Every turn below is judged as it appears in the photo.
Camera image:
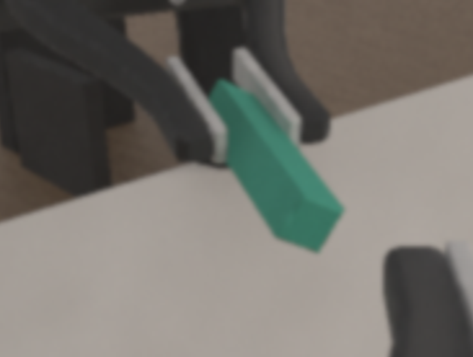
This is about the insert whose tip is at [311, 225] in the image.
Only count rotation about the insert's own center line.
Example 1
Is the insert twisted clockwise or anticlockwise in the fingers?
clockwise
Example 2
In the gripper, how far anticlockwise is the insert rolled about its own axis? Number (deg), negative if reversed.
-31
